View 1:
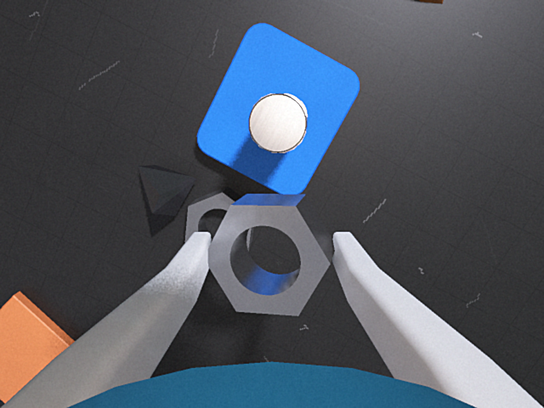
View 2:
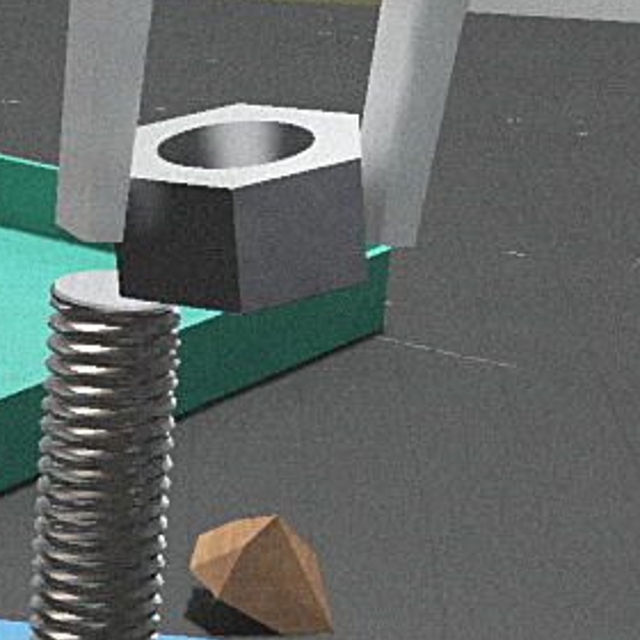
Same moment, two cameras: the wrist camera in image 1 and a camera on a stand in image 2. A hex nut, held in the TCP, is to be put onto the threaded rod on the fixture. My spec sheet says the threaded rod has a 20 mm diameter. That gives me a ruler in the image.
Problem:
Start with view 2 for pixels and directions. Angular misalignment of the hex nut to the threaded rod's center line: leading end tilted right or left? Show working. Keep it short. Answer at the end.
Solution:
Leading end at [244, 266]
10 mm back along its center line: [239, 195]
If it were straight, that would be at [250, 193]
The difference has a component of 11.4 px left
At about 7.67 px/mm, that's 11.4 / 7.67 = 1.5 mm
Its back end leans asin(1.5 / 10) = 9° that way, so its leading end points right
Answer: Right
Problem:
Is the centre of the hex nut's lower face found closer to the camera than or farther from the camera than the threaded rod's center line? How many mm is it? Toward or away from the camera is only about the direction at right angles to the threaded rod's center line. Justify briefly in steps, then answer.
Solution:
Leading end at [244, 266], threaded rod at [116, 287]
Gap along the axis ≈ 13.4 mm
Pushed straight on, it lands at [236, 363]
Its miss has a component of 66.2 px closer to the camera
Scale that way ≈ 2.05 px/mm
Offset = 66.2 / 2.05 = 32.3 mm
Answer: Closer, 32.3 mm
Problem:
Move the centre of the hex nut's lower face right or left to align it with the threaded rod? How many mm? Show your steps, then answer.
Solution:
Leading end at [244, 266], threaded rod at [116, 287]
Gap along the axis ≈ 13.4 mm
Pushed straight on, it lands at [236, 363]
Its miss has a component of 125.3 px right
Scale that way ≈ 7.19 px/mm
Offset = 125.3 / 7.19 = 17.4 mm
Answer: Left, 17.4 mm
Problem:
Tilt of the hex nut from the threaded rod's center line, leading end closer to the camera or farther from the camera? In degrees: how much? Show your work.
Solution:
If it were straight, the hex nut would be seen about 75° from end-on
It's seen about 70° from end-on
Its back end leans 75 - 70 = 5° closer to the camera, so its leading end points farther from the camera
Answer: Farther, 5 deg
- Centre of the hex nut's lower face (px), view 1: [278, 243]
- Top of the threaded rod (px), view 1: [277, 123]
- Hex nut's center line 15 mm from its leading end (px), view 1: [266, 258]
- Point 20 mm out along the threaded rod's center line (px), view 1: [273, 127]
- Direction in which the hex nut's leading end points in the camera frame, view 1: [0.23, -0.21, 0.95]
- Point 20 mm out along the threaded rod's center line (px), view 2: [125, 153]
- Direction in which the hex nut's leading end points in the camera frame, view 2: [0.11, 0.92, 0.37]
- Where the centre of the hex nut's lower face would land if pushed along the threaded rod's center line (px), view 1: [280, 231]
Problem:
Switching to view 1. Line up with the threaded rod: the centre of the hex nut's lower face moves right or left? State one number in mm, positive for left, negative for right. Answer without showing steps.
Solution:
1.0
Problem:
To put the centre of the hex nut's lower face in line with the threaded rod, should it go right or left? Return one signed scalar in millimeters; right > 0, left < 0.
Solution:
-1.0
